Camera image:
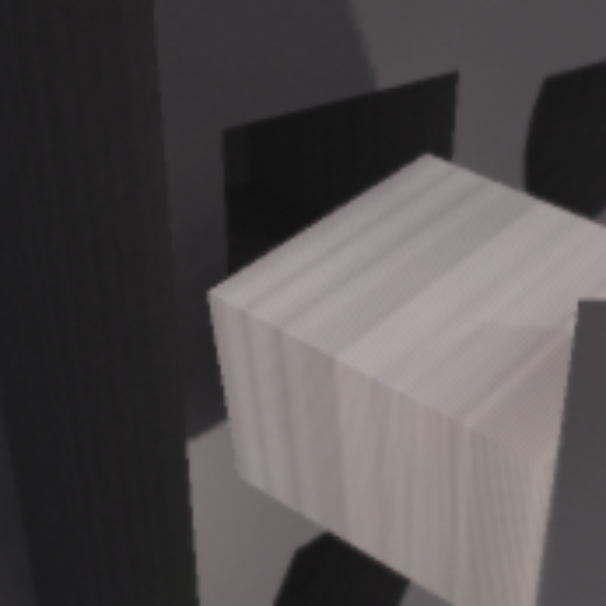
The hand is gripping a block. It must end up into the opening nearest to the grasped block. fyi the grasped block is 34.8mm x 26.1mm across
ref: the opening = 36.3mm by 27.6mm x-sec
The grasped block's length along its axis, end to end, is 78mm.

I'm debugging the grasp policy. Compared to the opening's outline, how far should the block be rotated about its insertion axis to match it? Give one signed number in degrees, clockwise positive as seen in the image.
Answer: 9°
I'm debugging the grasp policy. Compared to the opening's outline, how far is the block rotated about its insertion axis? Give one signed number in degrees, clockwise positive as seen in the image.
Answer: -9°
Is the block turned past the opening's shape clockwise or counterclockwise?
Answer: counterclockwise
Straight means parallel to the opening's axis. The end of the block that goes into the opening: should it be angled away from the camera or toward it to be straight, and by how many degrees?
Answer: Away from the camera, 6°
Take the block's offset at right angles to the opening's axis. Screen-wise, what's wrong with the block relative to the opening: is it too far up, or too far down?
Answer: It's too far down on the screen.
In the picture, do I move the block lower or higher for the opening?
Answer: Move it higher in the picture.
